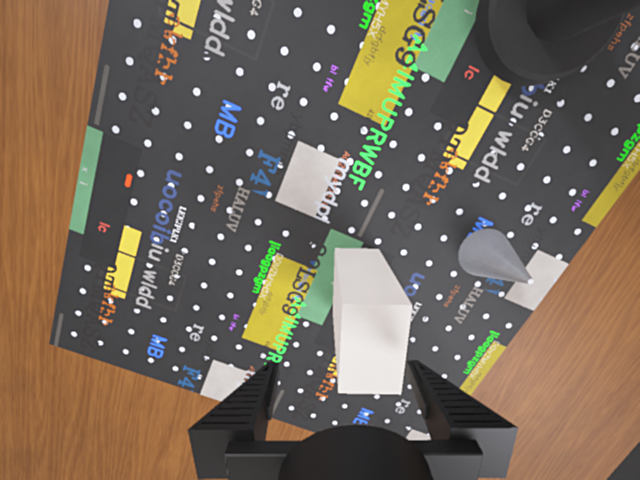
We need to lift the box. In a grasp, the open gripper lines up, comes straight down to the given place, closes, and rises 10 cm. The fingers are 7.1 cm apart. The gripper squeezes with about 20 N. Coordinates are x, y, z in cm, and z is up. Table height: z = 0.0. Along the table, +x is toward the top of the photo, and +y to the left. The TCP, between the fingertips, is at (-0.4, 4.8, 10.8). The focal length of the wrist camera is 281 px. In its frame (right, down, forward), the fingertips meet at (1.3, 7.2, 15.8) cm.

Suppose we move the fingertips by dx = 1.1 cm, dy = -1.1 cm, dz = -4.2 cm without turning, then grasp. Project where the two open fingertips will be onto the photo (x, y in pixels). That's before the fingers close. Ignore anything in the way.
(303, 311) and (406, 310)

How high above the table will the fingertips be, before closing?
6.6 cm

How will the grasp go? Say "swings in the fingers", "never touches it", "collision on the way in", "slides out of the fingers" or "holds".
holds
